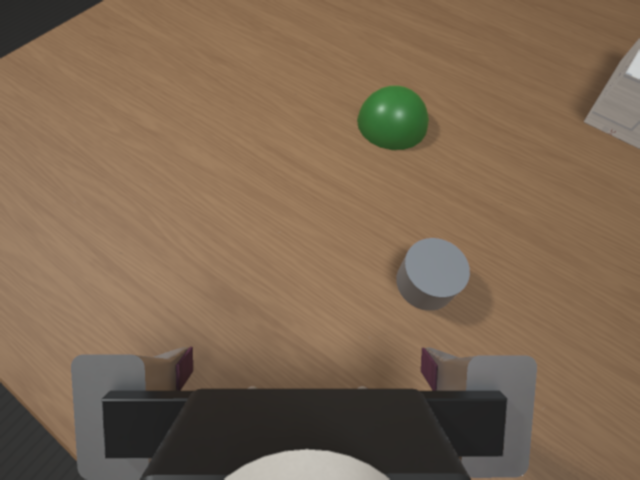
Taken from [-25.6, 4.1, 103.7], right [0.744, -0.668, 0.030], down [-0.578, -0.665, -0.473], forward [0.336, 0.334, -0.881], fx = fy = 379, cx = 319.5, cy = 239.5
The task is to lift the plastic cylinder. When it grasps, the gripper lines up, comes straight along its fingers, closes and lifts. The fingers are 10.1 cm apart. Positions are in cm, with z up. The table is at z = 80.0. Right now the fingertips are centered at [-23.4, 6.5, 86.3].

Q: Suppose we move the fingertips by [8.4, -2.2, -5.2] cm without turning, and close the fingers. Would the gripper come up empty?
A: Yes.

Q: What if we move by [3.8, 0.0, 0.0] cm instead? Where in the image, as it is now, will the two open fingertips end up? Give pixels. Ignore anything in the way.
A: [261, 304] and [472, 305]

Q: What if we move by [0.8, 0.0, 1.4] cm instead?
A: [201, 338] and [442, 339]
